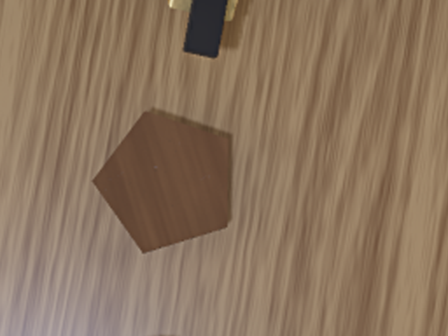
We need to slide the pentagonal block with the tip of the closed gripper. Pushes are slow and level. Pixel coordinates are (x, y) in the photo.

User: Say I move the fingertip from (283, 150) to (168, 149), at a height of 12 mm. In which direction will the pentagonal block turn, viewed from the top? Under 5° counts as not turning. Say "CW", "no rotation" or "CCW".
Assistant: CCW

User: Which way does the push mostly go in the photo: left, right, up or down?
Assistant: left
